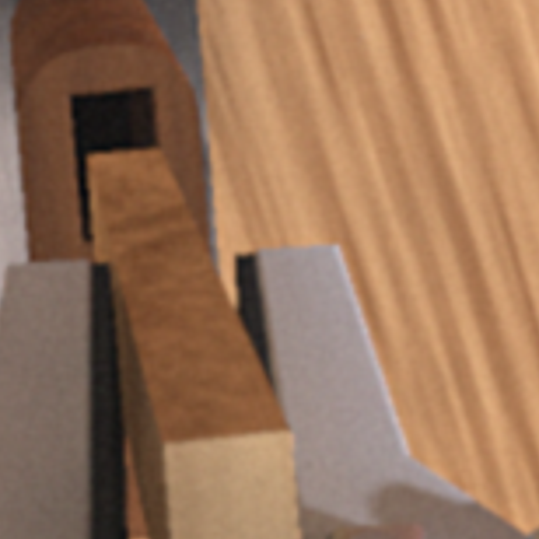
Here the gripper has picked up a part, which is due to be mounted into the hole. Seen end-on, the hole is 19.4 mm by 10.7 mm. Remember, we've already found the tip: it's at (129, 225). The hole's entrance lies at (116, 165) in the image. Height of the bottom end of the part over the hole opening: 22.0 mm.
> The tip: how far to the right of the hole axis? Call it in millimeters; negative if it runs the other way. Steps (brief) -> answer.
Tip at (129, 225), hole at (116, 165)
Gap along the axis ≈ 22.0 mm
Pushed straight in, it lands at (112, 166)
Its miss has a component of 4.2 px to the left
Scale that way ≈ 7.73 px/mm
Offset = 4.2 / 7.73 = 0.5 mm
Answer: -0.5
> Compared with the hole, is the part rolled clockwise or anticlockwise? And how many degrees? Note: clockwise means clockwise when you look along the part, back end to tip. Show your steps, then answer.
Across its tip, its midline runs from (93, 229) to (165, 222)
Matched to the hole, that would run from (93, 229) to (165, 221)
So it's rolled about 1° clockwise
Answer: clockwise, 1 degree
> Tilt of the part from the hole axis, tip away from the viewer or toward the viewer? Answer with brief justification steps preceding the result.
Tip at (129, 225)
50 mm back along its center line: (190, 421)
If it were straight, that would be at (192, 446)
The difference has a component of 24.2 px toward the viewer
At about 12.11 px/mm, that's 24.2 / 12.11 = 2.0 mm
Its back end leans asin(2.0 / 50) = 2° that way, so its tip points away from the viewer
Answer: away
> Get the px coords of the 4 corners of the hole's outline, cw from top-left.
(69, 96), (151, 87), (163, 234), (82, 243)
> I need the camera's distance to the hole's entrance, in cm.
19.0 cm
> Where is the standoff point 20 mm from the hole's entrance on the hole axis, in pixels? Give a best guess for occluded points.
(132, 218)
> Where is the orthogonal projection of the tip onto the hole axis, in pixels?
(134, 224)
